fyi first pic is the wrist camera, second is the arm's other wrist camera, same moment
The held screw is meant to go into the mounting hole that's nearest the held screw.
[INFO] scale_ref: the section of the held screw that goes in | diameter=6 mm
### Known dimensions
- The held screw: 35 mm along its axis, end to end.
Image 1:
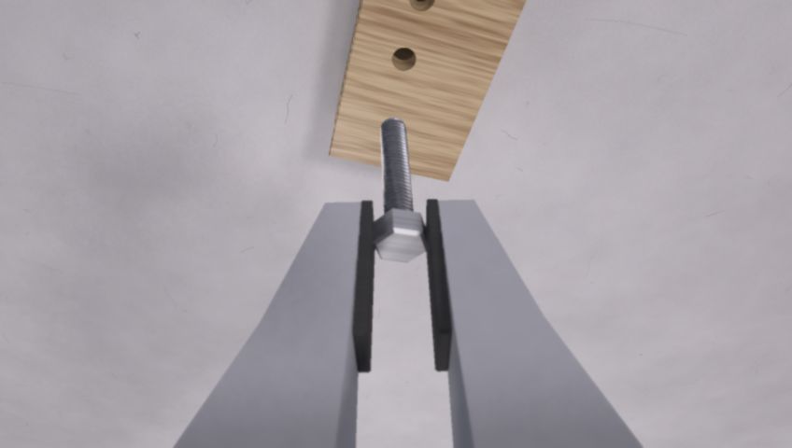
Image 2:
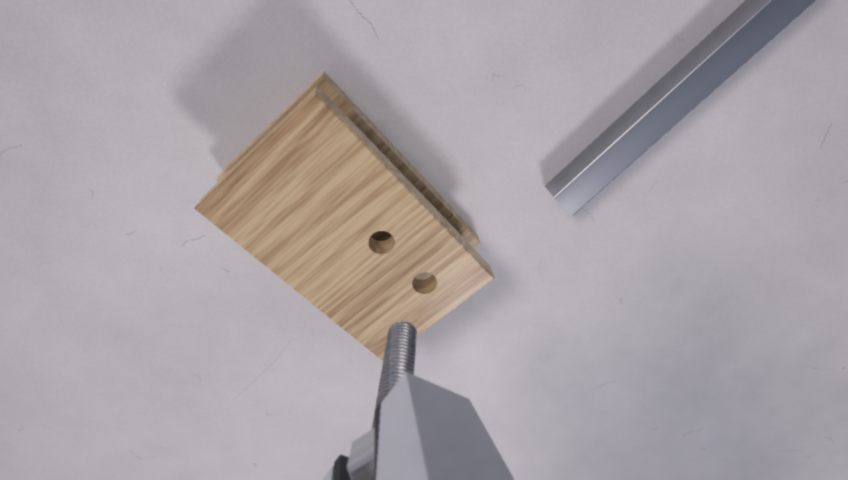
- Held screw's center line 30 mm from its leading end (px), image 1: [399, 227]

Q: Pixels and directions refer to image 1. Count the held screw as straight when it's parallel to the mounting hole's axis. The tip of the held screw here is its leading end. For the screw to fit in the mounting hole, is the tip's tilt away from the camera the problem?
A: No

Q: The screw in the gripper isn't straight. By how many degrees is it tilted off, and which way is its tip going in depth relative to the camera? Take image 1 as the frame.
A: 7°, tip toward the camera
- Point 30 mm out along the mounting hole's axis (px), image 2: [384, 305]
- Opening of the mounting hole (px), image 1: [404, 59]

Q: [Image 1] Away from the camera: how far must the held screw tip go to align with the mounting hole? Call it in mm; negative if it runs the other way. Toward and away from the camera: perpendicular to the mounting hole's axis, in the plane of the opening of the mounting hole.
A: 2.1

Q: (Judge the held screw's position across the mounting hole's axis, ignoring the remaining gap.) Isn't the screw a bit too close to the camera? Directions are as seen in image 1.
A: Yes
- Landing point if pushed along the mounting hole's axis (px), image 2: [394, 236]
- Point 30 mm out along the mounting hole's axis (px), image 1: [406, 109]
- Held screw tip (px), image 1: [393, 127]

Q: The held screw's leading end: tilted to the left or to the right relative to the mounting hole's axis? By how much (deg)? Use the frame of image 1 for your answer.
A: Left, 2°

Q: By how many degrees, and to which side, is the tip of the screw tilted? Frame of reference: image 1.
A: 2° to the left
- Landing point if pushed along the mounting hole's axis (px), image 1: [392, 52]
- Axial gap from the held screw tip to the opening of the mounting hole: 42.1 mm
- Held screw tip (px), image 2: [402, 332]
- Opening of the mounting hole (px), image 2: [381, 242]

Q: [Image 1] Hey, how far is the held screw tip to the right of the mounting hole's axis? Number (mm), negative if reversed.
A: -3.3
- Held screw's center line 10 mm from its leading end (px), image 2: [398, 364]
